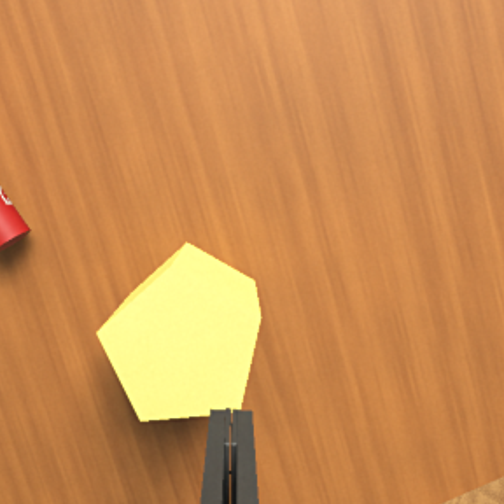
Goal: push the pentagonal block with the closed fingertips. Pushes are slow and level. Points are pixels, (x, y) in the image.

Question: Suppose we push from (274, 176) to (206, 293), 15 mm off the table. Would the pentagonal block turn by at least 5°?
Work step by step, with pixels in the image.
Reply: In the image, it goes mostly down.
The center of mass is at (189, 325). Projected to the push's height, it's at (191, 319).
The push's line passes through the center of mass.
Pushing down, through the center of mass, slides it with almost no turn.
Answer: No.
